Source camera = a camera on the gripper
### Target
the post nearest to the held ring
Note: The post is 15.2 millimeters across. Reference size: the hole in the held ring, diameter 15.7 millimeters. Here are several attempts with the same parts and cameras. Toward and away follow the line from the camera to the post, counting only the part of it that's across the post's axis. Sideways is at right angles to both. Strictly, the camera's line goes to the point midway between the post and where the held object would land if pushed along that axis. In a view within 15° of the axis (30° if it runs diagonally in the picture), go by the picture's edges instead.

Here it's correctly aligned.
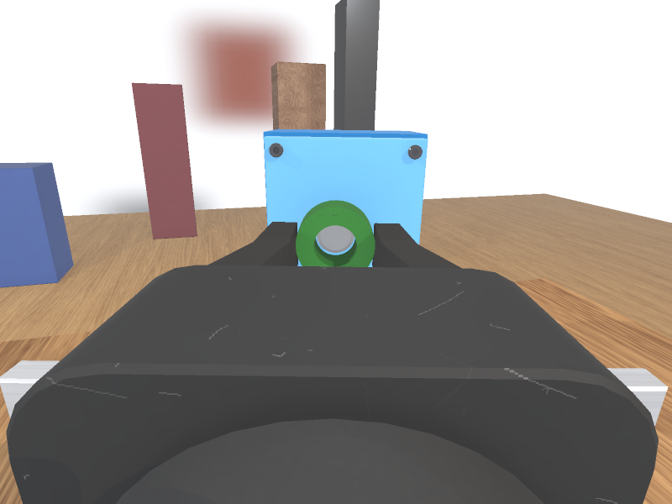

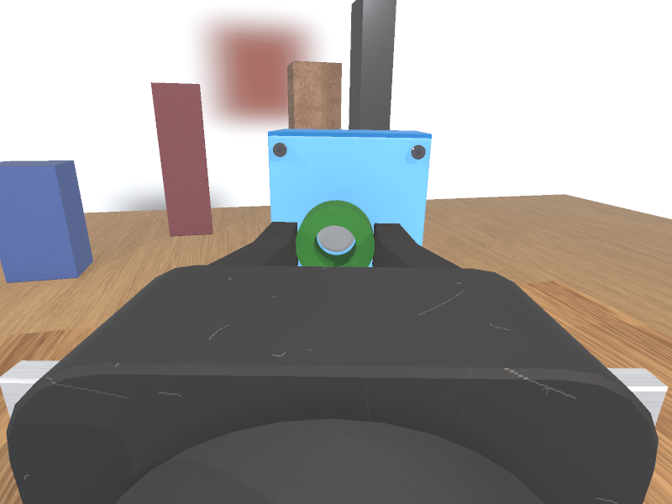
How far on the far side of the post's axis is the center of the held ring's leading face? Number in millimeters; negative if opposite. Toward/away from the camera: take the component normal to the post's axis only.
-0.1

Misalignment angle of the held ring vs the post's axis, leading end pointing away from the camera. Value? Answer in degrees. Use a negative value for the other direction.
0.0

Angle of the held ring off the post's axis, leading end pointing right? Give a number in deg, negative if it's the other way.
0.0
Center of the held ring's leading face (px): [336, 236]

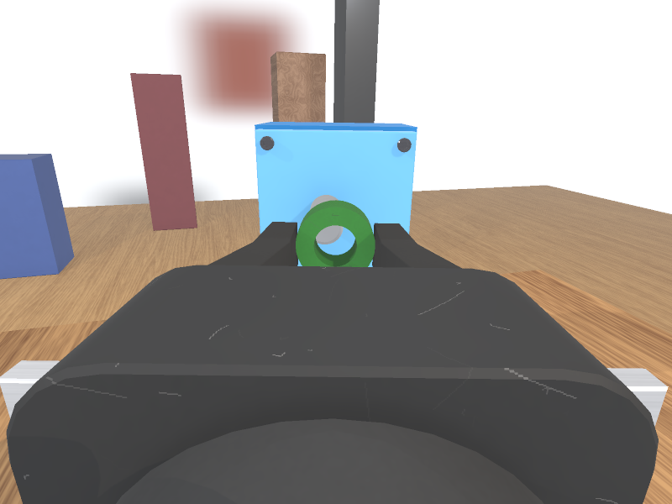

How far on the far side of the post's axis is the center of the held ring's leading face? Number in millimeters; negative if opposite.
1.8

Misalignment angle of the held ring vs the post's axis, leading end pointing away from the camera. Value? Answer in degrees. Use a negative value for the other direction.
1.2

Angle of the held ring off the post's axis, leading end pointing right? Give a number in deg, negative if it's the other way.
0.0
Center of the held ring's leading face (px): [335, 236]

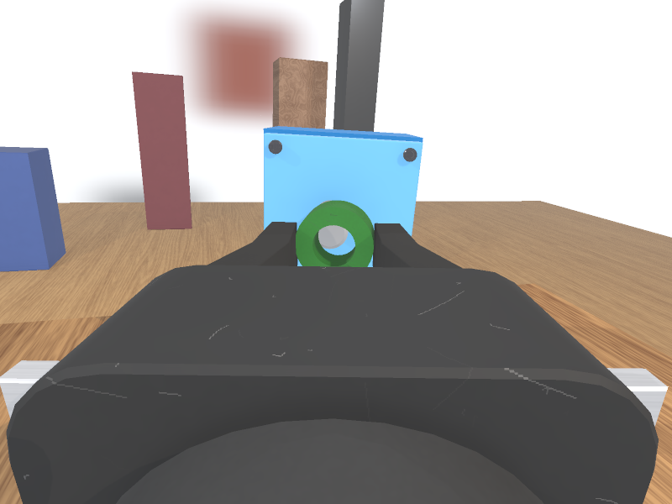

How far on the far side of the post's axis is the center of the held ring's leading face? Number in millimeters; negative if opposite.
-0.3

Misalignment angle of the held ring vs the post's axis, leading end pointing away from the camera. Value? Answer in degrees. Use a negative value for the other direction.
0.3

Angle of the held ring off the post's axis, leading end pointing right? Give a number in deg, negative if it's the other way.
6.7
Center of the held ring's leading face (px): [337, 236]

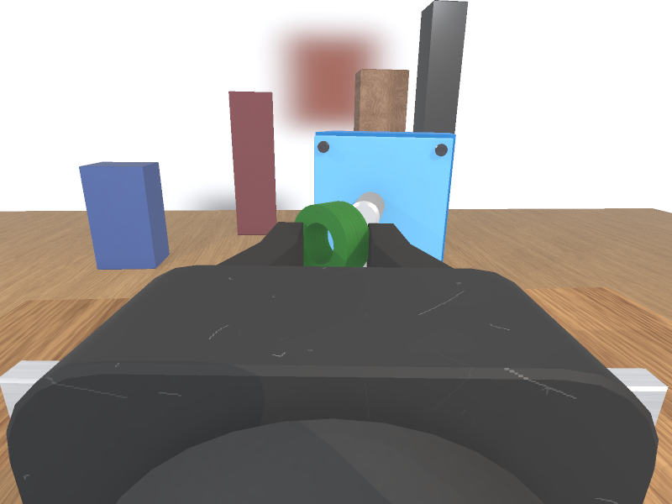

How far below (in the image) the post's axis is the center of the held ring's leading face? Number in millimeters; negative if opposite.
-0.1

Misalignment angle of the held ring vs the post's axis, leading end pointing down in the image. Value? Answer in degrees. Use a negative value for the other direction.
1.9

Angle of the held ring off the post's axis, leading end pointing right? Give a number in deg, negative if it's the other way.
31.4
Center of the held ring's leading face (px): [342, 237]

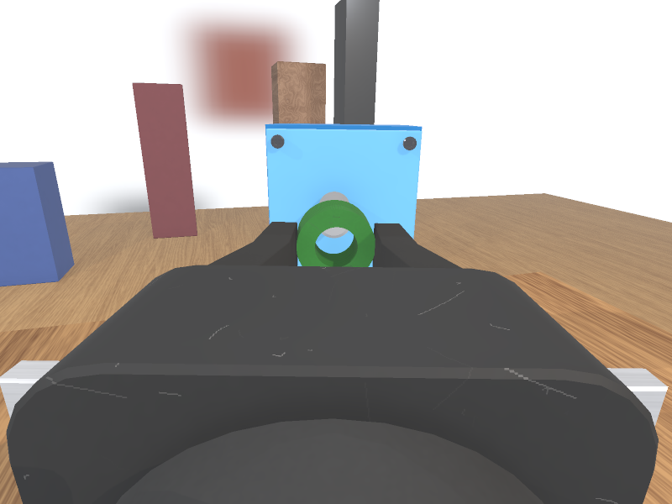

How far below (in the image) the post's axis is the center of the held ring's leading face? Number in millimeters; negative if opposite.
2.7

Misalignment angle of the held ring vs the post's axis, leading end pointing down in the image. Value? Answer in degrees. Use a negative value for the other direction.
-3.7

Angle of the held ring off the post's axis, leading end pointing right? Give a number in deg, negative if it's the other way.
-4.2
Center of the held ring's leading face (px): [333, 235]

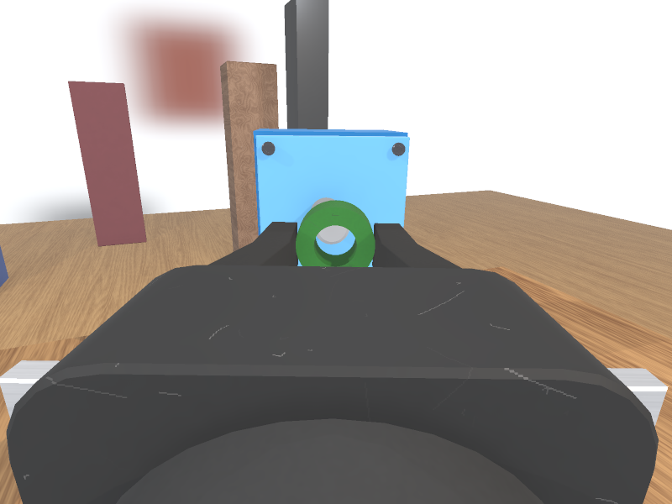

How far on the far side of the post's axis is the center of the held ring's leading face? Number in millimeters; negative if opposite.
0.2

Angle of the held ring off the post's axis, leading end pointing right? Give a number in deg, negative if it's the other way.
6.3
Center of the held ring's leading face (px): [335, 236]

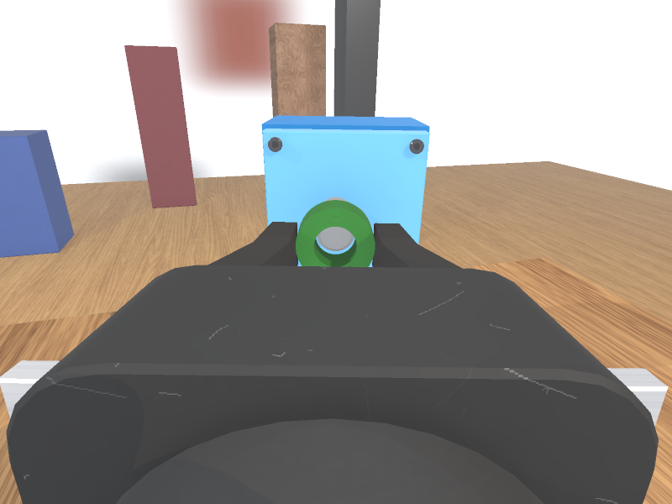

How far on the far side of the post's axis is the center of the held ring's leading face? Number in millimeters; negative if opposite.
0.0

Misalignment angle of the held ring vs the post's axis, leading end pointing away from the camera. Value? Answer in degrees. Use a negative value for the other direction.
2.2

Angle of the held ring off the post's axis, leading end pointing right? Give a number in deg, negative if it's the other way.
0.0
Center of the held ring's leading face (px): [335, 235]
